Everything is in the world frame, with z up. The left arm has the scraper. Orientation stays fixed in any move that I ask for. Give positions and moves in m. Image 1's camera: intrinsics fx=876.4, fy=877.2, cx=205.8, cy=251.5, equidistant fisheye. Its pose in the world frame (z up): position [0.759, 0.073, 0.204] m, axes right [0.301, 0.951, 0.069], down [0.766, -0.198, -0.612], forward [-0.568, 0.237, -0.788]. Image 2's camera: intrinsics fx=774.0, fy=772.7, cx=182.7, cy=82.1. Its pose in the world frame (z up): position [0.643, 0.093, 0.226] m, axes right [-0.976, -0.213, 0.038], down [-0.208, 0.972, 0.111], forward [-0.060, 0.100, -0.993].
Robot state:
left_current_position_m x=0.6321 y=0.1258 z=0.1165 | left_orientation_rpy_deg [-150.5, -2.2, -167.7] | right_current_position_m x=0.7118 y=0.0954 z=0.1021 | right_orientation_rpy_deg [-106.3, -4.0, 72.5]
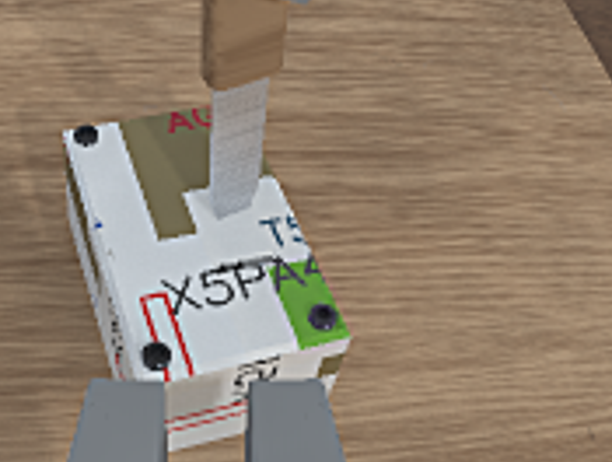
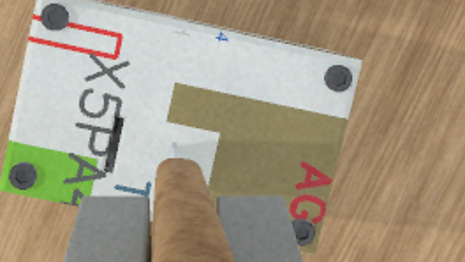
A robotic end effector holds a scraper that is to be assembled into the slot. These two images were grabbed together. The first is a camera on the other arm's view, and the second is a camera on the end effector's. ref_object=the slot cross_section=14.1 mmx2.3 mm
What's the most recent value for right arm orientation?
[-106.3, -4.0, 72.5]

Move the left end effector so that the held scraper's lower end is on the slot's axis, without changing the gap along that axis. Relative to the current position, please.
x=0.0149 y=-0.0017 z=0.0000

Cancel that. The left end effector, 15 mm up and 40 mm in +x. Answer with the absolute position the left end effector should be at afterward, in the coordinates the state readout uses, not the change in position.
x=0.6721 y=0.1258 z=0.1315
